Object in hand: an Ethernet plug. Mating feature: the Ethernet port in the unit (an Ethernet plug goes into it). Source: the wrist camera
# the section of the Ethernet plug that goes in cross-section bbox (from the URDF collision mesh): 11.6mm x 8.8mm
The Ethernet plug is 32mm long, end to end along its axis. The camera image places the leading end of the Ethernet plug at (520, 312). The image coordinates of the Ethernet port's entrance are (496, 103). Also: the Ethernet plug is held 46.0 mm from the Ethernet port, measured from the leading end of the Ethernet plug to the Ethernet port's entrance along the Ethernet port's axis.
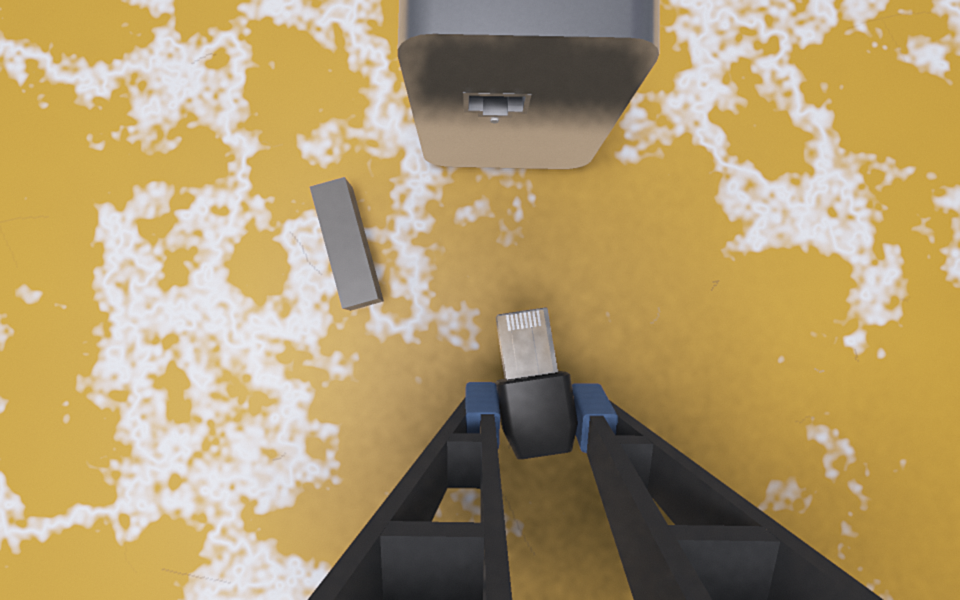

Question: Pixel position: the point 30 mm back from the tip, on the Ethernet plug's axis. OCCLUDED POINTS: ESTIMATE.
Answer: (540, 441)

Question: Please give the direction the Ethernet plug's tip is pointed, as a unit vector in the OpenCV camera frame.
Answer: [-0.14, -0.99, 0.09]

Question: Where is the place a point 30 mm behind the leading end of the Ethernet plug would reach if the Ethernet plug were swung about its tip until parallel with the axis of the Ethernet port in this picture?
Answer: (518, 442)

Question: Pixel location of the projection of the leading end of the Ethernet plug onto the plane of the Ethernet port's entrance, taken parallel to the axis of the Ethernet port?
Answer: (523, 119)

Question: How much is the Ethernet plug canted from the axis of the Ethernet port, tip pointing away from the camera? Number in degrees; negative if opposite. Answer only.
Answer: 1.1

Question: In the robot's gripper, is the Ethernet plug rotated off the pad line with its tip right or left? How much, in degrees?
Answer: left, 9.1°

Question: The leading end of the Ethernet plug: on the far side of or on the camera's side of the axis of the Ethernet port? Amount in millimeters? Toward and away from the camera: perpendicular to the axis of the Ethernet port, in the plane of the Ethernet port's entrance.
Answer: far side, 8.4 mm

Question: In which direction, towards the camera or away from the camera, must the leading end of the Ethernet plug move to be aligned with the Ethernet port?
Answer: towards

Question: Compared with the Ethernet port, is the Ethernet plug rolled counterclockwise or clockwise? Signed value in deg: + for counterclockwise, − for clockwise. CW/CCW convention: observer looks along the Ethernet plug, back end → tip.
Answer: 0.0

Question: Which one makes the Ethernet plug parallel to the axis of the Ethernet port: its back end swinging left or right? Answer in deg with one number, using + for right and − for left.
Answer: -9.7

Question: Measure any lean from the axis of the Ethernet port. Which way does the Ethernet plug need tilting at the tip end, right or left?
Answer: Right
